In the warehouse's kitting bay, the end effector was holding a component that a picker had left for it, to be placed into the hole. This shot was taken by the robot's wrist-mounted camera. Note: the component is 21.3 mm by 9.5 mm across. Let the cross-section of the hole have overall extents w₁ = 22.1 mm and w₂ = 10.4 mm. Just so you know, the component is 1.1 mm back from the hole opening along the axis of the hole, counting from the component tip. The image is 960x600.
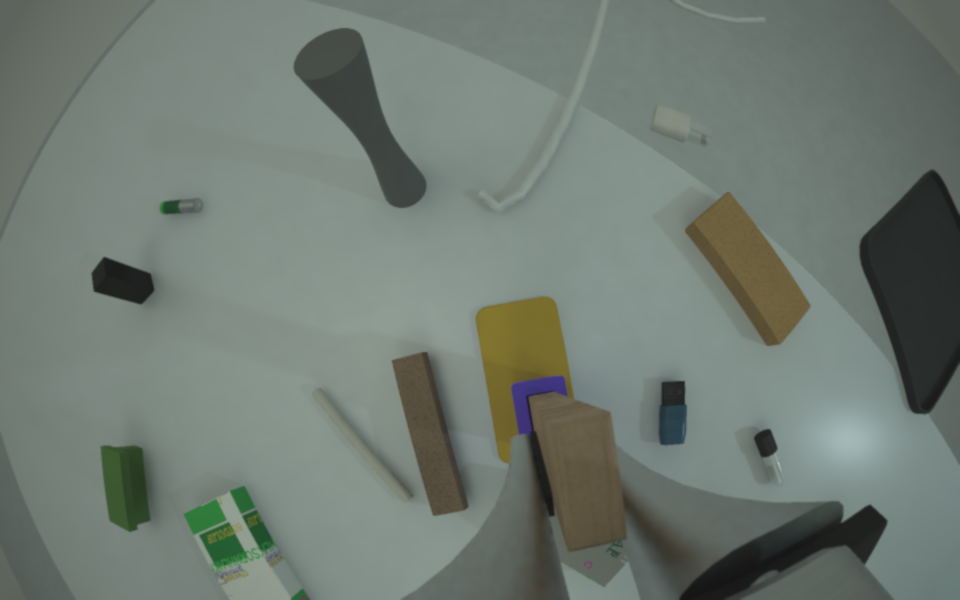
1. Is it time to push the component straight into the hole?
Yes. It's lined up and straight, so slide it straight in.
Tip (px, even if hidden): [545, 422]
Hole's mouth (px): [544, 422]
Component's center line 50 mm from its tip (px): [561, 445]
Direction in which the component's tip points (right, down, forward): [0.10, 0.18, 0.98]
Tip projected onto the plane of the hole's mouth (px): [545, 421]
